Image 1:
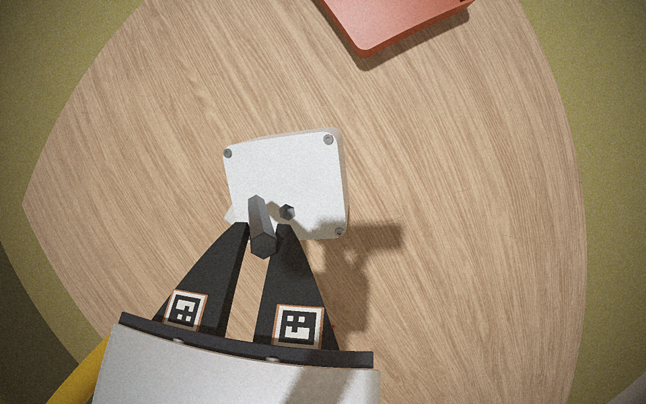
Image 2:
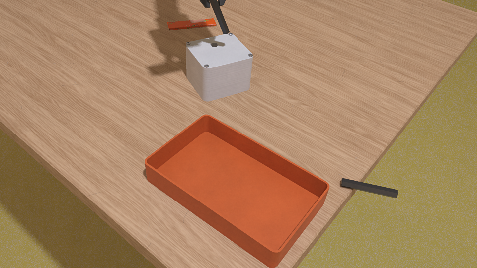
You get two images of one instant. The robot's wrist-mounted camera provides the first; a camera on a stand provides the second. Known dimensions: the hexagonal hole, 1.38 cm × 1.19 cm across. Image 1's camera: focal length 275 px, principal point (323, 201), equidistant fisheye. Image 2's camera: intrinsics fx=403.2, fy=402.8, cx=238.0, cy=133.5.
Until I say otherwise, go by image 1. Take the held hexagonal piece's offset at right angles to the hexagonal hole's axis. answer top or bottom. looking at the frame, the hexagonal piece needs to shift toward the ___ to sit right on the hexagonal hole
bottom
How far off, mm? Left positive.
12.2 mm
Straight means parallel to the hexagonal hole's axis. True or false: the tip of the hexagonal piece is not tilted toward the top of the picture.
True
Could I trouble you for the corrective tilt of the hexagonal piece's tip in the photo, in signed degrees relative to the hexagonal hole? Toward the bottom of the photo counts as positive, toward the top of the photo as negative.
-5°
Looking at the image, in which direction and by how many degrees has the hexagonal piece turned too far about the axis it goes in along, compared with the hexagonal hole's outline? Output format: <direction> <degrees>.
clockwise 12
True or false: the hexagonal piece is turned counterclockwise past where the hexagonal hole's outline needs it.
False
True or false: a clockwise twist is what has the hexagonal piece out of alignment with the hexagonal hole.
True
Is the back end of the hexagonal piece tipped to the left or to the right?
right
